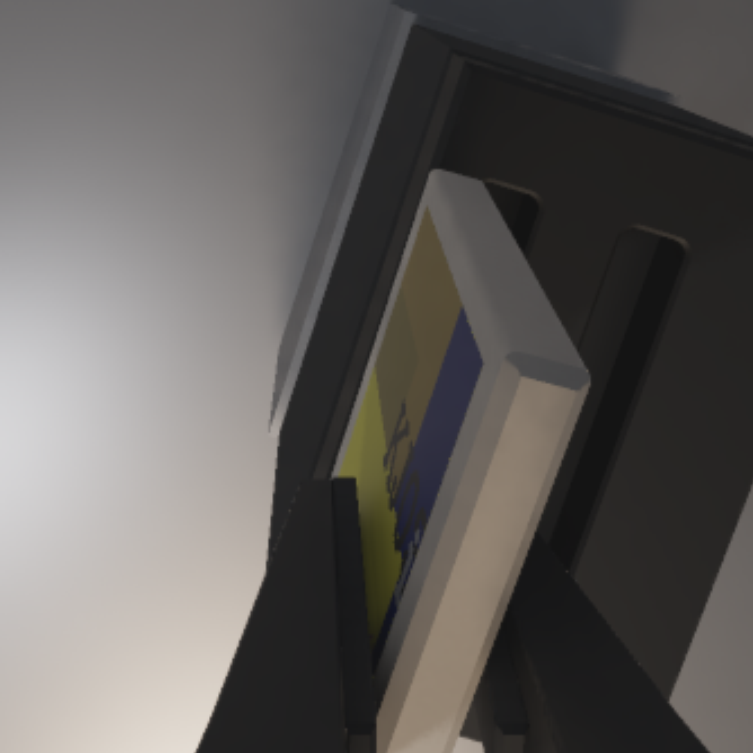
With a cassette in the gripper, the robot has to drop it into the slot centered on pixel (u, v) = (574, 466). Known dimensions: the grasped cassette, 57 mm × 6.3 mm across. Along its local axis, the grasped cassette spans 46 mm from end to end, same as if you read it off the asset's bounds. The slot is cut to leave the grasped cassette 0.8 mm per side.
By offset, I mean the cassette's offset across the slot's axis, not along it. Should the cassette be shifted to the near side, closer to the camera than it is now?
No
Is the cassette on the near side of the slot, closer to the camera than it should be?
Yes
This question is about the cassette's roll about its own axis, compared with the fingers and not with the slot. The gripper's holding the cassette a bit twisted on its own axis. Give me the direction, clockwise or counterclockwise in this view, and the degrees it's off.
Clockwise, 16°
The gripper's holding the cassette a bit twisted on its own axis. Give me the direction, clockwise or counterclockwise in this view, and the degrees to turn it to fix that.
Counterclockwise, 16°
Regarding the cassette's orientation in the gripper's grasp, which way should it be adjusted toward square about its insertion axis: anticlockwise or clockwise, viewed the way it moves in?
Anticlockwise
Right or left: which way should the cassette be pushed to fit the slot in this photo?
It should be pushed to the right.
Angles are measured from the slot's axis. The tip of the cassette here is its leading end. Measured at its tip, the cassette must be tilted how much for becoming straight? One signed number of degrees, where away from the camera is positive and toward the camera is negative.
+6°
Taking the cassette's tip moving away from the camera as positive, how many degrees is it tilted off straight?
-6°
